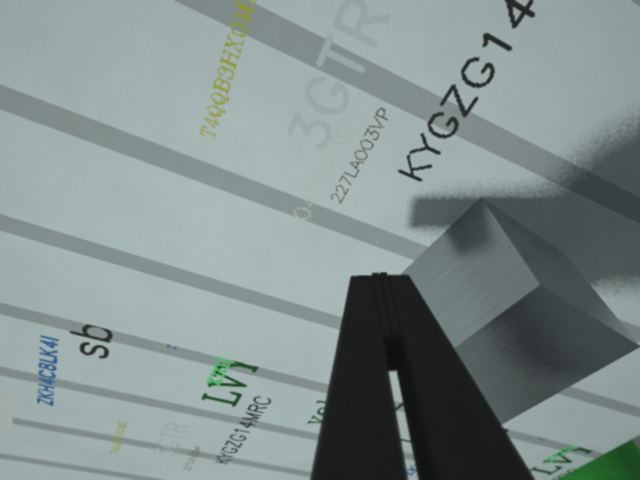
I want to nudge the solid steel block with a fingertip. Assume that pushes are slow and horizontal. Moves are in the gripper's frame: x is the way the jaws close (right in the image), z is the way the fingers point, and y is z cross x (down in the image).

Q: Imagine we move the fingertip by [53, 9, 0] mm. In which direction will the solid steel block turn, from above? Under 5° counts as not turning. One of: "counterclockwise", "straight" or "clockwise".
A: clockwise
